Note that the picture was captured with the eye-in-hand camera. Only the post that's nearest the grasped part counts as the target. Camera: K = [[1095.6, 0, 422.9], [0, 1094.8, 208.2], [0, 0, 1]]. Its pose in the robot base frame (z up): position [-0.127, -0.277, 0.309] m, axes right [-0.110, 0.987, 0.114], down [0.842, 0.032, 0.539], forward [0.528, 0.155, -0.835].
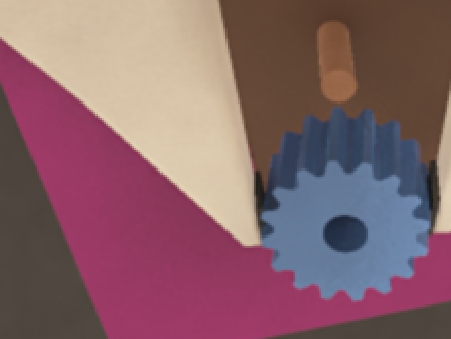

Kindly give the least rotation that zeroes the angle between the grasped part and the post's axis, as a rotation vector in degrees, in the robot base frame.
[-5, -1, 0]
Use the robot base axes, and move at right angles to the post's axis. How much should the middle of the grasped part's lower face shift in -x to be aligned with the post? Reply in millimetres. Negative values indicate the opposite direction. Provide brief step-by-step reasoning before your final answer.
Move right ≈ 0.0 mm, along [-0.17, 0.99, 0.00]
Move away from the camera ≈ -0.8 mm, along [0.99, 0.17, 0.00]
x: 0.0 × -0.17 + -0.8 × 0.99 = -0.8 mm
Answer: 0.8
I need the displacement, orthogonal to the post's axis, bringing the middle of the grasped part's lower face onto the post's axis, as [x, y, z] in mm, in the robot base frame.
[-0.8, -0.2, 0.0]
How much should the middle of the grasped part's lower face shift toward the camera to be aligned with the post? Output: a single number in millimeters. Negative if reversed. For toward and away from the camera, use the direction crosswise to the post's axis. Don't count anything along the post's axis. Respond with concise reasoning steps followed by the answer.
Leading end at [349, 175], post at [338, 86]
Gap along the axis ≈ 32.8 mm
Pushed straight on, it lands at [339, 90]
Its miss has a component of 3.7 px away from the camera
Scale that way ≈ 4.58 px/mm
Offset = 3.7 / 4.58 = 0.8 mm
Answer: 0.8
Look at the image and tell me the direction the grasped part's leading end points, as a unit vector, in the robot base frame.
[-0.01, 0.09, -1.00]
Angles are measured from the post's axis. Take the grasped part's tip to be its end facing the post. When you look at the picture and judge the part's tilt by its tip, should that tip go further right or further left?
The tip should go further left.
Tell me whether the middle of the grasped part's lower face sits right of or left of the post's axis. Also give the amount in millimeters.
0.0 mm
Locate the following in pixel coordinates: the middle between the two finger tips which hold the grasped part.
[347, 223]
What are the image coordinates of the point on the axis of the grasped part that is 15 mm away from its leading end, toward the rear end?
[345, 224]
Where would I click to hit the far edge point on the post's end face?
[340, 101]
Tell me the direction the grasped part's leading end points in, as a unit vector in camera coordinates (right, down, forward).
[-0.02, -0.54, 0.84]
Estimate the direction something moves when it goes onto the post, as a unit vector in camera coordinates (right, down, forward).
[-0.11, -0.54, 0.83]
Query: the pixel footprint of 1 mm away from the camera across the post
4.6
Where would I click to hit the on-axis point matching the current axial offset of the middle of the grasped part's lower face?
[348, 171]
